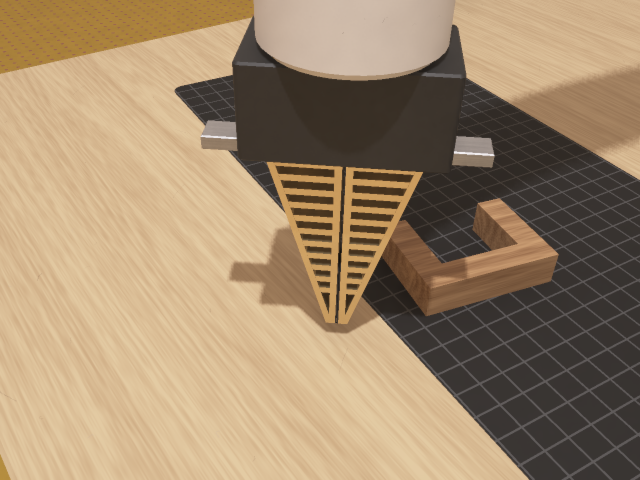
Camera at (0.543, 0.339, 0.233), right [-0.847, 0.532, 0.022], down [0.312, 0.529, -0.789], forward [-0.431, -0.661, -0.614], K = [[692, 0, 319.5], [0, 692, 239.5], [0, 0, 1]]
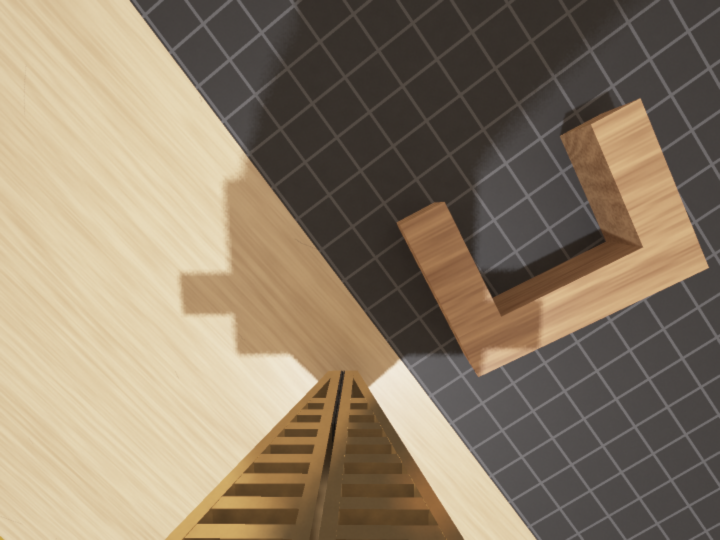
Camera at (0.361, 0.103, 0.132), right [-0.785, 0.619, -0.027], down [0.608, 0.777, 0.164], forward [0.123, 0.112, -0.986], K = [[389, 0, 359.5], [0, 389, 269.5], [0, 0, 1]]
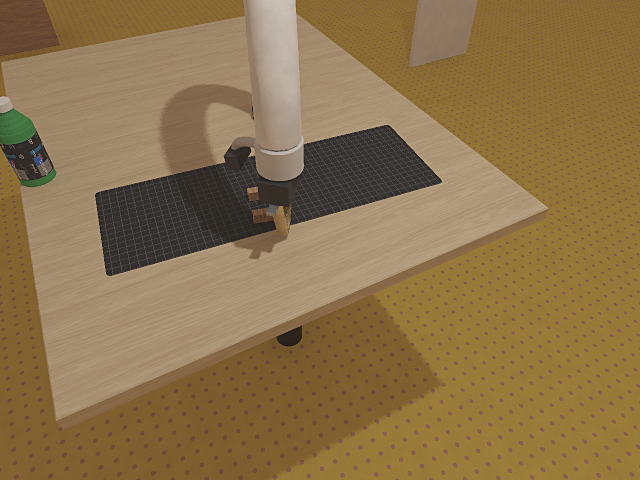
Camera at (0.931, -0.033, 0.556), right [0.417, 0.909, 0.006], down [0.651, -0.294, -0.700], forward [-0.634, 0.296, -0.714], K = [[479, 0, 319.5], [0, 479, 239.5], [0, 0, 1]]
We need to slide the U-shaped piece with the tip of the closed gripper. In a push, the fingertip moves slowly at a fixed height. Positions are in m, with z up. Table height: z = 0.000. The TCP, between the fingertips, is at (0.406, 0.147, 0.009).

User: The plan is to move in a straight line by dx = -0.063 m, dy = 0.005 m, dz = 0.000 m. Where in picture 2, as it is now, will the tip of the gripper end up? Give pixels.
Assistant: (506, 292)

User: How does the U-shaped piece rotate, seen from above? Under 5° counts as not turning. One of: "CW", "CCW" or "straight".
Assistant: straight
